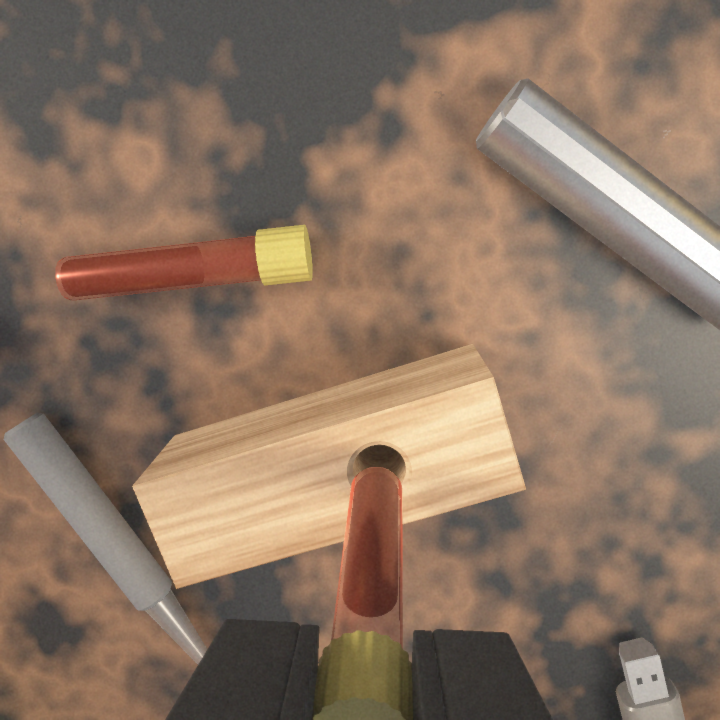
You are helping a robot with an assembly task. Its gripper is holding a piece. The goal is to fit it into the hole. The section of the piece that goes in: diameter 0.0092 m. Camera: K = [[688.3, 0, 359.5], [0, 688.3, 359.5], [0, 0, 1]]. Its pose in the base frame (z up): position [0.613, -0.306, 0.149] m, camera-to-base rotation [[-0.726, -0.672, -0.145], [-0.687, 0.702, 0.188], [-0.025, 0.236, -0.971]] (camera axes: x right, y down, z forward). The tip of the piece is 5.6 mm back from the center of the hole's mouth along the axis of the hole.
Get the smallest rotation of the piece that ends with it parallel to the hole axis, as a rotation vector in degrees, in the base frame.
[7, 4, 0]
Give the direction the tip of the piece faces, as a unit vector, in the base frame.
[0.07, -0.11, -0.99]
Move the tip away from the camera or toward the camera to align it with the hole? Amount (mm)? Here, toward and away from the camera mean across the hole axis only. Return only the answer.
toward, 1 mm
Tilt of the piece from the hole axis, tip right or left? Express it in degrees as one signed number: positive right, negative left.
2
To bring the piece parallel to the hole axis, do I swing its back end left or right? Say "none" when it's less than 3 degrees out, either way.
none
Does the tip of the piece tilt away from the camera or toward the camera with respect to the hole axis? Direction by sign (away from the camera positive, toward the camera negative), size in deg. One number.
-7
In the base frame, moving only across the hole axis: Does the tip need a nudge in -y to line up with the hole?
yes
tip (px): (376, 487)
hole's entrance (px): (379, 472)
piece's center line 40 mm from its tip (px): (366, 655)
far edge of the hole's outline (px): (379, 496)
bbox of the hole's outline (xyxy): [352, 446, 406, 496]
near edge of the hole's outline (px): (379, 446)
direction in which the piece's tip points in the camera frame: [0.06, -0.36, 0.93]
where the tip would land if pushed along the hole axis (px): (376, 474)
